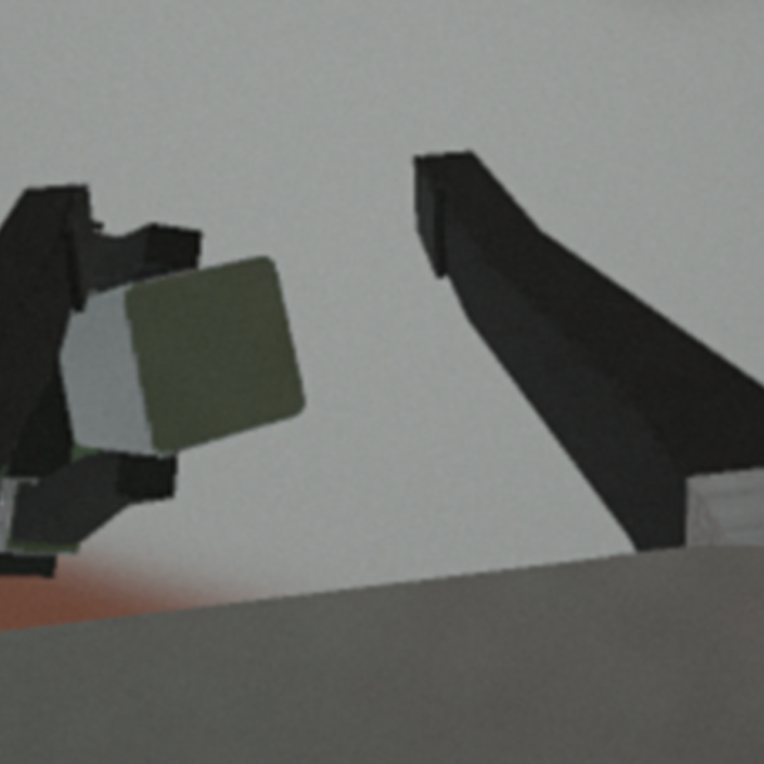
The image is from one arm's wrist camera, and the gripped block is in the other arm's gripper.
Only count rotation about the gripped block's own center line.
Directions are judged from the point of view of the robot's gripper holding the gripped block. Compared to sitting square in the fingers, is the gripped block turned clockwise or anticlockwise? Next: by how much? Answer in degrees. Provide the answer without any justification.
clockwise, 20°
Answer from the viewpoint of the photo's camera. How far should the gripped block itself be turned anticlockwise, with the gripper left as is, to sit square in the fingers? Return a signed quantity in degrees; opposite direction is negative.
-20
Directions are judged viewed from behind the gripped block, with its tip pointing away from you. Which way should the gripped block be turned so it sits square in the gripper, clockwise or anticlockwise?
anticlockwise
